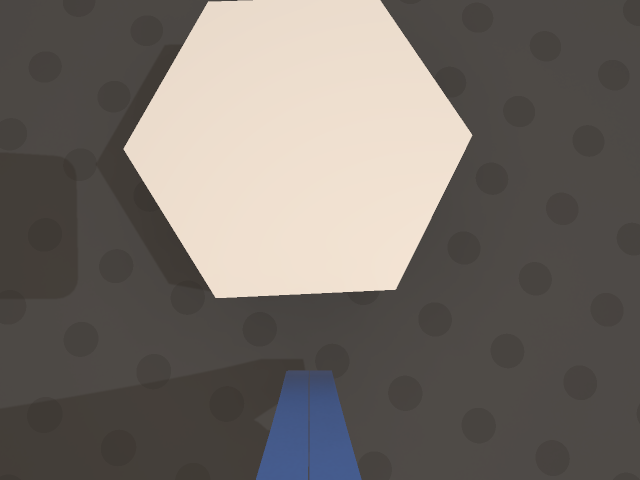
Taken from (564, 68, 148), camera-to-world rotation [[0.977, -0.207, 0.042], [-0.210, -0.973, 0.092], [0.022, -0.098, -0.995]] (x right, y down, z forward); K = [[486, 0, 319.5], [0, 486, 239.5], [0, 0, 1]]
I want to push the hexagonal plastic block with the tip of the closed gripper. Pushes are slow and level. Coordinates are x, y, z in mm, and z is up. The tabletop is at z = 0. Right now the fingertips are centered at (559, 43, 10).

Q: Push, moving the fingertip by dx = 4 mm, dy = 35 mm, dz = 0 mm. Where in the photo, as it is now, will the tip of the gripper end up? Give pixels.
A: (297, 253)

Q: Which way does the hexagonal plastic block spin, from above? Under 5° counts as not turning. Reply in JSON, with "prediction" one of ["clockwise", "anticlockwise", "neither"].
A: {"prediction": "neither"}

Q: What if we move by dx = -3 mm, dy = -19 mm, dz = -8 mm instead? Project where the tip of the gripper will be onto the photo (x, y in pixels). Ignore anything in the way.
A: (311, 443)

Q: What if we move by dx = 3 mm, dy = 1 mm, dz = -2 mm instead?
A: (319, 373)

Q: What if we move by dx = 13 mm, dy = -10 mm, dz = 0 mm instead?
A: (362, 408)
